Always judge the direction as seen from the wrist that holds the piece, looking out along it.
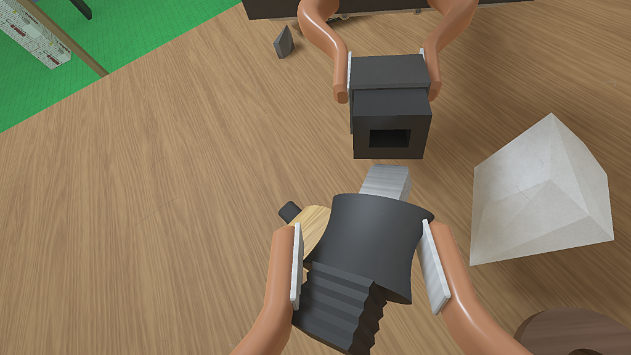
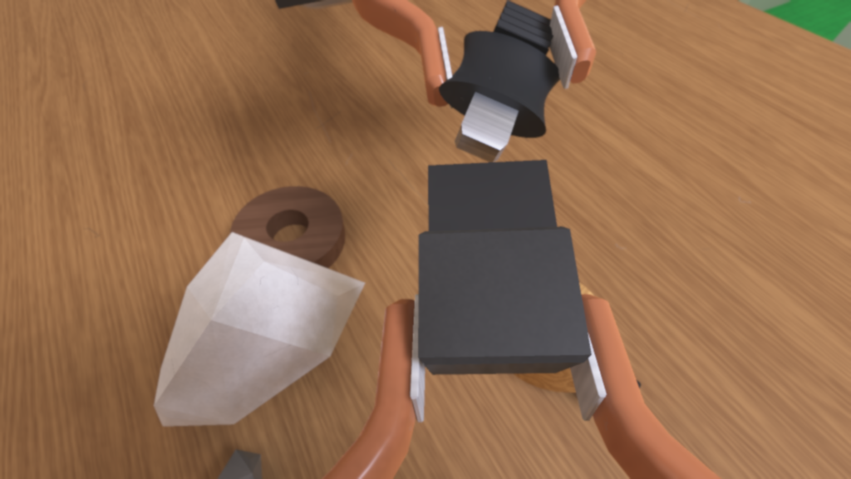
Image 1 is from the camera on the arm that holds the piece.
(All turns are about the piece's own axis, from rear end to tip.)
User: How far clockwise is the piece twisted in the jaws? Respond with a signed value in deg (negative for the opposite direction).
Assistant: -20.7
